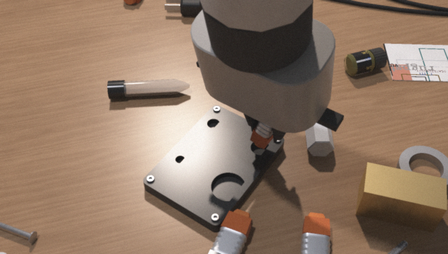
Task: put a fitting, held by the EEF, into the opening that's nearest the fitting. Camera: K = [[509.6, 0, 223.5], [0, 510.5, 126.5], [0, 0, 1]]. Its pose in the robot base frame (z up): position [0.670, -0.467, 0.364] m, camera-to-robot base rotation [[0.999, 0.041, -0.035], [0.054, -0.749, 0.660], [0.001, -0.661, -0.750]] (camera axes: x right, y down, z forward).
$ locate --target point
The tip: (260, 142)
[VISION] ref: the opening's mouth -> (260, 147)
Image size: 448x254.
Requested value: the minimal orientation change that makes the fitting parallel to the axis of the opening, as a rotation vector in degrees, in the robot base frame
[-2, -11, 0]
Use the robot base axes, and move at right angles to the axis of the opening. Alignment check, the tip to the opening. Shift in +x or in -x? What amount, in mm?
0 mm
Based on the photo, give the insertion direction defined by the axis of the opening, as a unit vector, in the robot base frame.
[0.00, 0.00, -1.00]
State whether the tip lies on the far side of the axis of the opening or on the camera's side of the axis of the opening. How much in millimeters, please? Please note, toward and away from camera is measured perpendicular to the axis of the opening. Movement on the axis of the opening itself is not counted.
0 mm
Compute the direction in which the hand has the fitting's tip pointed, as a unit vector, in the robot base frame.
[-0.20, 0.04, -0.98]
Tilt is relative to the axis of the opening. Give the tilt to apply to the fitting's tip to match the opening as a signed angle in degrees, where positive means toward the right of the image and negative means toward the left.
+12°
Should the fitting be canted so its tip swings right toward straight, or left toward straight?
Right
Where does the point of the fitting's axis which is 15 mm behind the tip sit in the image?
(265, 131)
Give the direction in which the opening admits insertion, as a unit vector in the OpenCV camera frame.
[0.00, 0.66, 0.75]
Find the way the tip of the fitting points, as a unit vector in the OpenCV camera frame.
[-0.20, 0.61, 0.77]
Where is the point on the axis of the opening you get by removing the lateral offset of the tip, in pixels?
(260, 142)
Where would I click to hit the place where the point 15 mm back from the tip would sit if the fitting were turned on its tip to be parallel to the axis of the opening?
(261, 130)
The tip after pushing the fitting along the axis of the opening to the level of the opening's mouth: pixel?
(260, 147)
